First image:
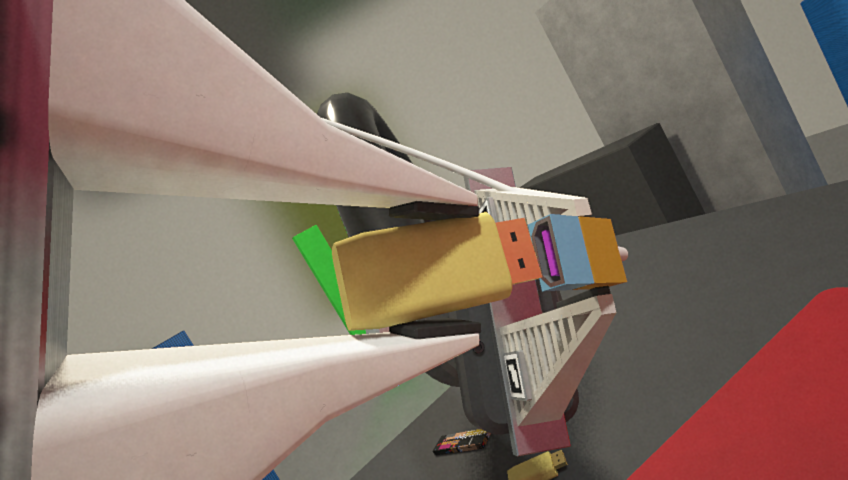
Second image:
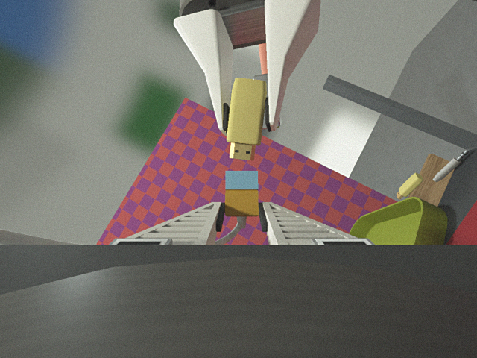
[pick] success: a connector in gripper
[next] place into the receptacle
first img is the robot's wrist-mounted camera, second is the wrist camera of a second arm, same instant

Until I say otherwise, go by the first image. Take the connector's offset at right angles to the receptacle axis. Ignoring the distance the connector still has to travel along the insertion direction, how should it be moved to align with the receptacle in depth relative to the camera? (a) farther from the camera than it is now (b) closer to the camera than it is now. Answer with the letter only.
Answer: a

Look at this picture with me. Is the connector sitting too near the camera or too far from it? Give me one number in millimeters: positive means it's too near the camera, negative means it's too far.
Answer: +2.4 mm

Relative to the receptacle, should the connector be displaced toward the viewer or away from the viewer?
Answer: Away from the viewer

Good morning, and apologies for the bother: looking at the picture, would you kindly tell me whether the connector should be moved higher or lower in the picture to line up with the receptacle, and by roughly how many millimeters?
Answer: Lower, by 0.8 mm

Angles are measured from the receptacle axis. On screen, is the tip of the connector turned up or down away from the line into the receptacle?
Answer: up

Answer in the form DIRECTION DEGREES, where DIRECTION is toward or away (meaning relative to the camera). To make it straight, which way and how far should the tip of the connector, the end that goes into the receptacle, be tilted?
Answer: away 14

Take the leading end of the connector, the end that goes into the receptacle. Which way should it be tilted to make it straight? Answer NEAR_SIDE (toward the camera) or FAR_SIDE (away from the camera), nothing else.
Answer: FAR_SIDE

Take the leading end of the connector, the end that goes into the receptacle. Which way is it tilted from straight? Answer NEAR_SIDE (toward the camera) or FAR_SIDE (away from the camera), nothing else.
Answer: NEAR_SIDE
